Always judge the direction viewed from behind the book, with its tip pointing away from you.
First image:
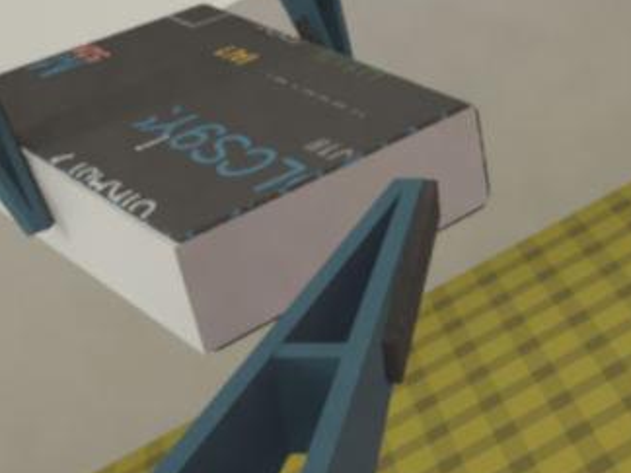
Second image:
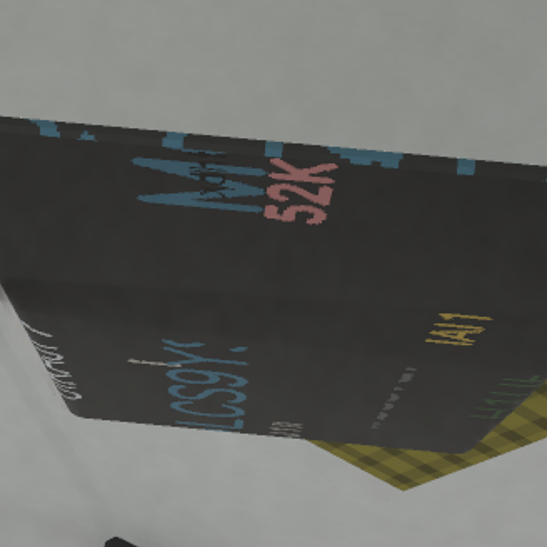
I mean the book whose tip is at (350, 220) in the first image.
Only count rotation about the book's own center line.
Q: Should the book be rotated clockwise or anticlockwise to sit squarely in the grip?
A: Anticlockwise
